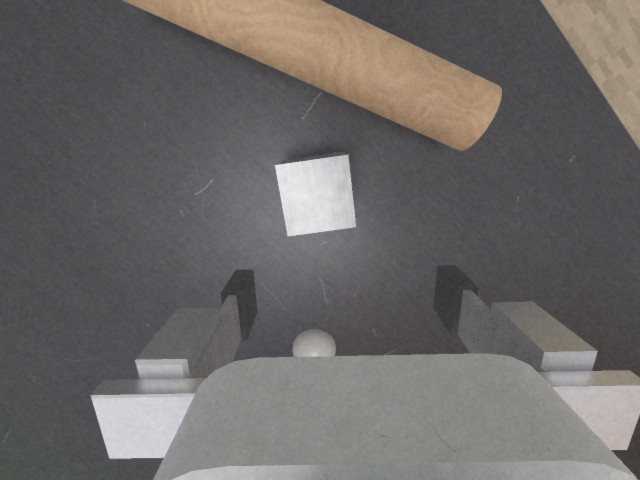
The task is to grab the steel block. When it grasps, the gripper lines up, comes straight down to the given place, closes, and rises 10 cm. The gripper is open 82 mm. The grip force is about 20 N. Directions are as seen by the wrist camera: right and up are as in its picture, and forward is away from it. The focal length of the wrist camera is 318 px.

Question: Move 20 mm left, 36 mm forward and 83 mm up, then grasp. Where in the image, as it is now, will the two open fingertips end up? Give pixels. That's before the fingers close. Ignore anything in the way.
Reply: (234, 136) and (377, 132)

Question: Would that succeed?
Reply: No.
